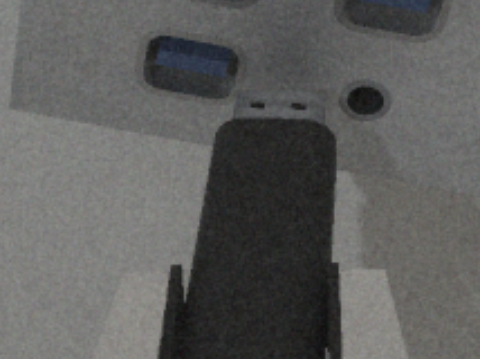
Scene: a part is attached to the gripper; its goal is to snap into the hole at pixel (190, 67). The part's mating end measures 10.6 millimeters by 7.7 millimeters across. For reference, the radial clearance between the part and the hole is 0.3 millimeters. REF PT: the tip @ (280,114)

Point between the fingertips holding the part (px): (256,307)
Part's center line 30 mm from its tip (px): (256,322)
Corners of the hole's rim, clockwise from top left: (149,31), (242,49), (230,102), (140,85)
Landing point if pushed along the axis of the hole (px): (283,89)
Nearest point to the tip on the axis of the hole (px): (185,92)

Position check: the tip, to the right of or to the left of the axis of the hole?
Right

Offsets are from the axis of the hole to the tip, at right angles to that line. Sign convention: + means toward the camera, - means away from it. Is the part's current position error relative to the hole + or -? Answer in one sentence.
The error is -.

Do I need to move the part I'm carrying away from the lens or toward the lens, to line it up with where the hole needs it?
I need to move it toward the lens.

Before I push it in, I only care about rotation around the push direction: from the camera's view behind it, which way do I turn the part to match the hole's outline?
Clockwise

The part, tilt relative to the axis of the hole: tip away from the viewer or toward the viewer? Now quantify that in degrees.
0.0°
